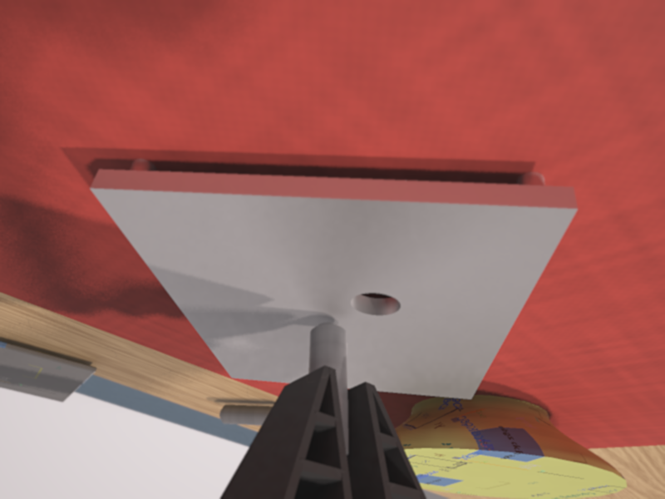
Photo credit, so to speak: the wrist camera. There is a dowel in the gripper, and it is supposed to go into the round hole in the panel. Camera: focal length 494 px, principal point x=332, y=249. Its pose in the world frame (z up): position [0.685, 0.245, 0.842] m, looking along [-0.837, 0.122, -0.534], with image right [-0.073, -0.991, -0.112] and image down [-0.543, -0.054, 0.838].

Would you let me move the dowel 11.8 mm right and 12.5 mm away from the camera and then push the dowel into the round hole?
Not yet. That move goes the wrong way. Tilt the dowel's rear end 6° left and 7° away from the camera, pivoting on its tip. Shift the dowel 11.8 mm right and 12.5 mm toward the camera. Then push it straight in.
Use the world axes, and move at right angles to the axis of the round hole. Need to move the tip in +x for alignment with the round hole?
Yes
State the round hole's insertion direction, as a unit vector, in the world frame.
[0.00, 0.00, -1.00]
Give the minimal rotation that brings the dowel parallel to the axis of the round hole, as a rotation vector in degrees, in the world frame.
[-7, -6, 0]
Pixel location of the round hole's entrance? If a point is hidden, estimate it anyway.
x=375, y=304
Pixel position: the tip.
x=328, y=328
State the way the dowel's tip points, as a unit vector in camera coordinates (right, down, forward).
[0.01, -0.77, 0.63]
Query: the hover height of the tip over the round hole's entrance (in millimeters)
2.4 mm
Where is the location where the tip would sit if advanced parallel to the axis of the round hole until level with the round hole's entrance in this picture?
x=329, y=320
